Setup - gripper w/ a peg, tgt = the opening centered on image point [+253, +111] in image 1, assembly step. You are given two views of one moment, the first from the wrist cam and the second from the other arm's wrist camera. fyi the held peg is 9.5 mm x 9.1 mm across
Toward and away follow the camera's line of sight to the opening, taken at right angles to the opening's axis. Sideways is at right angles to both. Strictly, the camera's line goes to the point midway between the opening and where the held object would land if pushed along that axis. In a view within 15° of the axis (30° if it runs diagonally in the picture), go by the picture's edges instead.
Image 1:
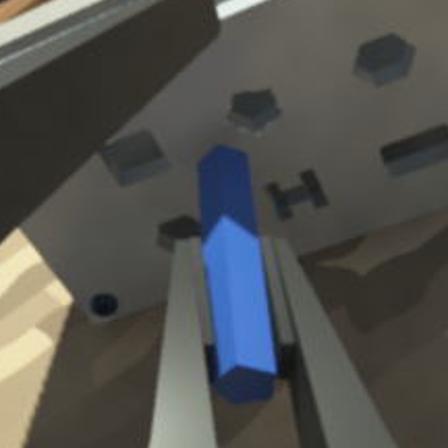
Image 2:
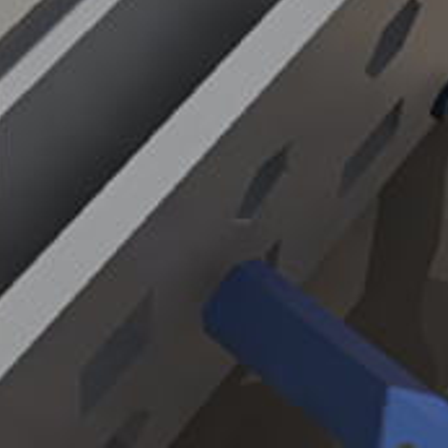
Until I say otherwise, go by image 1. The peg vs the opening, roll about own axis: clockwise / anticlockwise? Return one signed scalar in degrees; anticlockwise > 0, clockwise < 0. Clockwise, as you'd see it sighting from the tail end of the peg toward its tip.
-26
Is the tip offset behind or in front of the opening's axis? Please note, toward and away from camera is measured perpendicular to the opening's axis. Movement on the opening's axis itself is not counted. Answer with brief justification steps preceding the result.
Image 1: tip at (224, 164), opening at (253, 111)
Image 2: tip at (227, 293), opening at (264, 185)
Let g be the gap along the axis, d the offset away from image 1's camera, and s the offset to the right in image 1
s ≈ -7.1 mm
In image 1 it looks 8.4 mm out along the axis: 0.59 g + 0.81 d + 0.03 s = 8.4
In image 2 it looks 2.8 mm out along the axis: 0.97 g + 0.19 d + 0.17 s = 2.8
Solving: g = 2.4 mm, d = 8.9 mm
Answer: behind
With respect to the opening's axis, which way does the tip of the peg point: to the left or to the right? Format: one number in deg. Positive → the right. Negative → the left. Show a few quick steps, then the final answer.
Tip at (224, 164)
30 mm back along its center line: (235, 284)
If it were straight, that would be at (242, 282)
The difference has a component of 7.2 px to the left
At about 6.34 px/mm, that's 7.2 / 6.34 = 1.1 mm
Its tail end leans asin(1.1 / 30) = 2° that way, so its tip points to the right
Answer: 2
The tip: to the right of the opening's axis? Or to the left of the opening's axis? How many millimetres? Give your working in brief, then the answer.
Tip at (224, 164), opening at (253, 111)
Gap along the axis ≈ 2.3 mm
Pushed straight in, it lands at (222, 156)
Its miss has a component of 38.6 px to the left
Scale that way ≈ 5.45 px/mm
Offset = 38.6 / 5.45 = 7.1 mm
Answer: 7.1 mm left
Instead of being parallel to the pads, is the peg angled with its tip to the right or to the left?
right
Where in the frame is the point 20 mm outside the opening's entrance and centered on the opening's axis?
(269, 182)
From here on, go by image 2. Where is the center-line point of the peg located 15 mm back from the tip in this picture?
(344, 386)
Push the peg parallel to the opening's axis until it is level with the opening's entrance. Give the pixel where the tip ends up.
(209, 279)
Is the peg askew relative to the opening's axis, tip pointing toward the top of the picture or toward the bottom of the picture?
up
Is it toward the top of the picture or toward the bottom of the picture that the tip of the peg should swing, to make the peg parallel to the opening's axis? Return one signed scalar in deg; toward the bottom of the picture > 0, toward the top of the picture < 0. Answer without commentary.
2
